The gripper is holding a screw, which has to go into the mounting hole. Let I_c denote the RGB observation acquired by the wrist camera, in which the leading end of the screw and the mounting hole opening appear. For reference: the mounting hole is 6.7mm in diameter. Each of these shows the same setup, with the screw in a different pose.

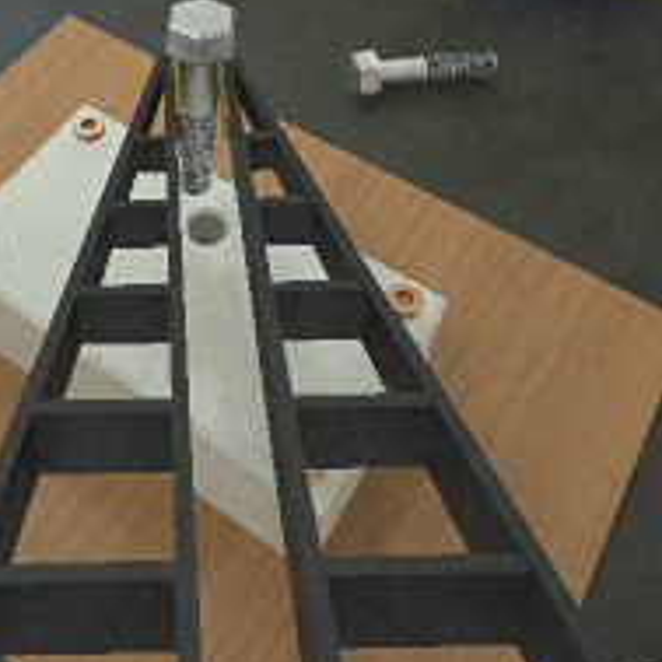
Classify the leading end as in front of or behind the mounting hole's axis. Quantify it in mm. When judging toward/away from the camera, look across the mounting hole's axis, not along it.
in front, 0.5 mm
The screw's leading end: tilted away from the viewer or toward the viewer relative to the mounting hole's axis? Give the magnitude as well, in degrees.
toward, 9 deg
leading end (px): (192, 184)
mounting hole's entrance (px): (207, 226)
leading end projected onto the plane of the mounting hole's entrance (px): (192, 228)

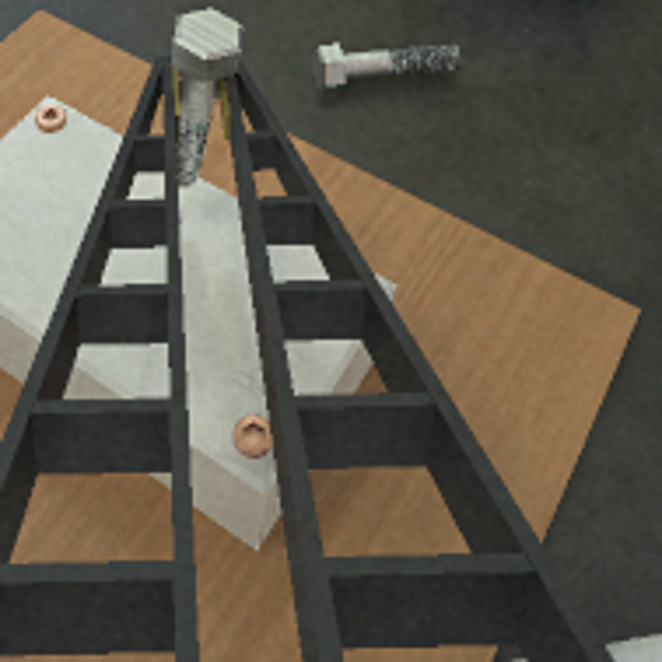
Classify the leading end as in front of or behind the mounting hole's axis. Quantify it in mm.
in front, 1.0 mm
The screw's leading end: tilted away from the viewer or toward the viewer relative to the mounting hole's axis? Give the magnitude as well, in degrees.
0 deg
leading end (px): (180, 174)
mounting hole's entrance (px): (163, 214)
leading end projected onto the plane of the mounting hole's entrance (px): (180, 218)

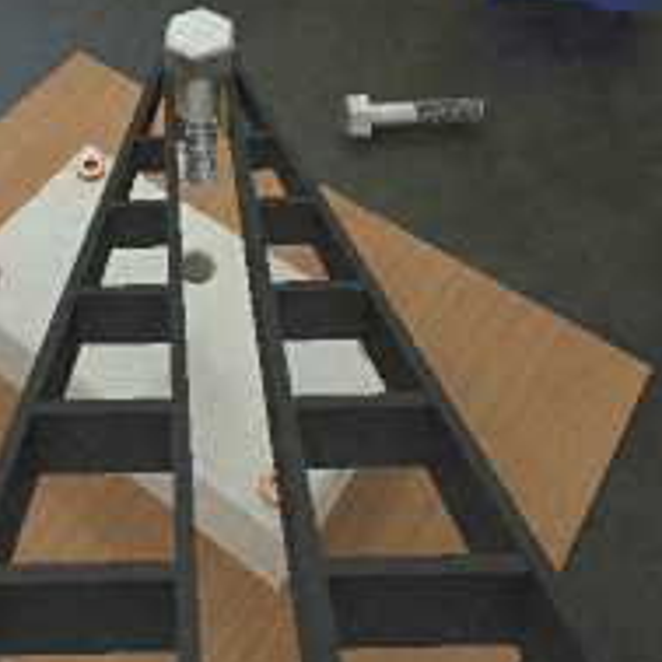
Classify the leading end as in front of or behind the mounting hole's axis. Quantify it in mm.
behind, 0.2 mm
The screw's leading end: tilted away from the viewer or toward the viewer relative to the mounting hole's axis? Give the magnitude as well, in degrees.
0 deg
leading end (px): (197, 174)
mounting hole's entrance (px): (196, 265)
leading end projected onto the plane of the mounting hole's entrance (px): (195, 264)

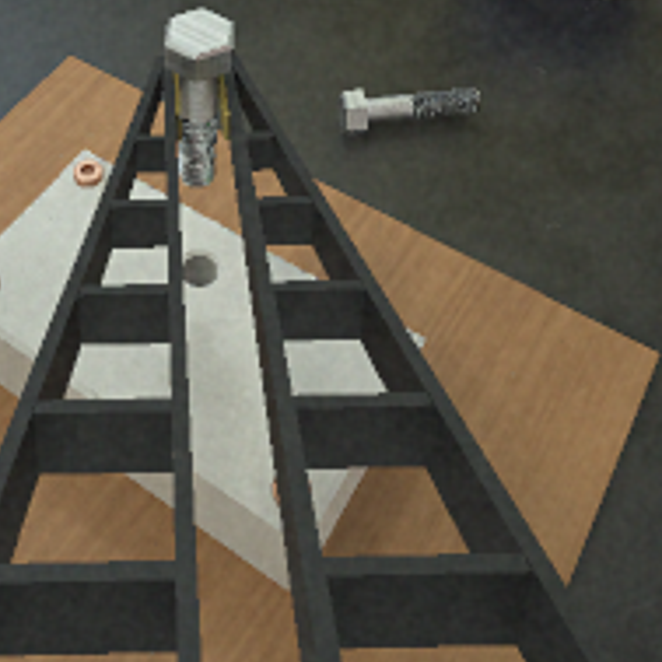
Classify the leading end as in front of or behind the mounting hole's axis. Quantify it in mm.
behind, 1.7 mm
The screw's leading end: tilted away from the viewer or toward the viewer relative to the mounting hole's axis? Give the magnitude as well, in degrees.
0 deg
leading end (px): (197, 174)
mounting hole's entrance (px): (199, 268)
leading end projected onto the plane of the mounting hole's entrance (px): (198, 260)

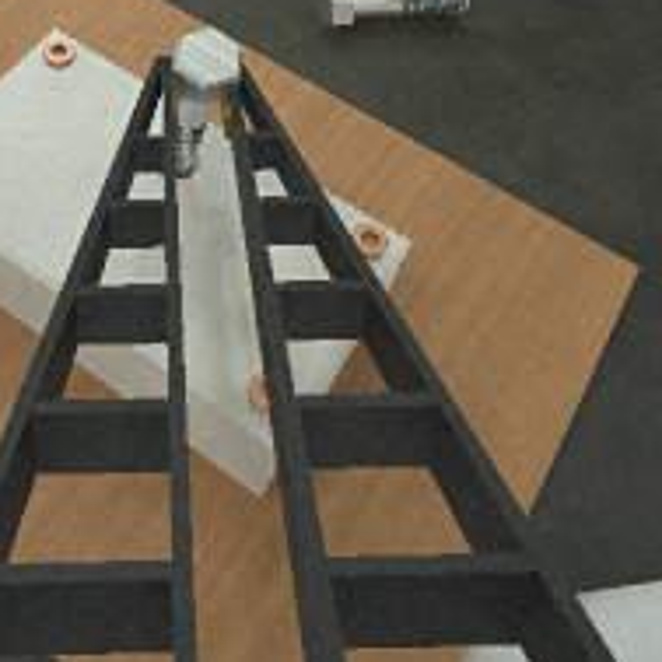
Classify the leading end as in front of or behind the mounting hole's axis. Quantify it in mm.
in front, 0.1 mm
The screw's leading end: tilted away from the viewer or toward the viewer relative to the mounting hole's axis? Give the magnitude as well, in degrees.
away, 7 deg
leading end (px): (176, 156)
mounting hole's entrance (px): (176, 160)
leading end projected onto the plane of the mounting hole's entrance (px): (176, 160)

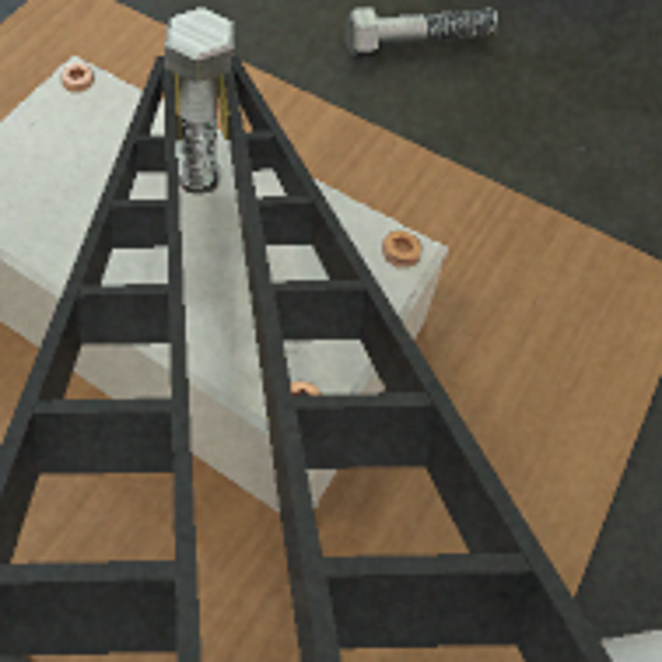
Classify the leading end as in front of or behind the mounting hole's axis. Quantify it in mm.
in front, 0.1 mm
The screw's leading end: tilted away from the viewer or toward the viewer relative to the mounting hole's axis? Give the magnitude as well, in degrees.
0 deg
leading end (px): (197, 174)
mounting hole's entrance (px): (198, 174)
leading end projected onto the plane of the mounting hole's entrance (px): (197, 175)
